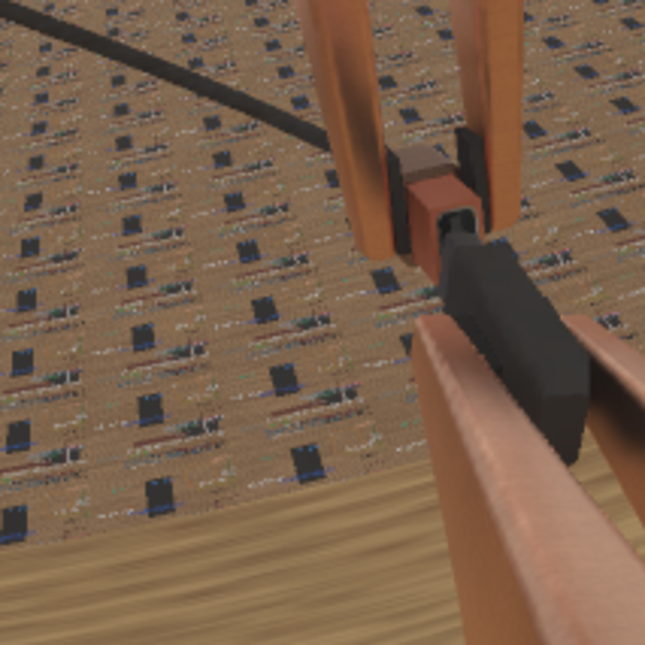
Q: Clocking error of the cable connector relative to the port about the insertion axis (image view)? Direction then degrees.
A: CW 13 deg

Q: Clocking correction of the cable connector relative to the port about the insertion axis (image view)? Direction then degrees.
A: CCW 13 deg

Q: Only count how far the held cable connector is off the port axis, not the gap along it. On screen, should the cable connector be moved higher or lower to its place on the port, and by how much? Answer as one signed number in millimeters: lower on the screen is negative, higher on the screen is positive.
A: +2 mm

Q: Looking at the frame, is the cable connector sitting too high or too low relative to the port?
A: Too low

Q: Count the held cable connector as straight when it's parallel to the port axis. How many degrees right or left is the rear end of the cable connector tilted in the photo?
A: 7° left.

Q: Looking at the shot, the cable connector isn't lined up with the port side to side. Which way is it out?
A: Left
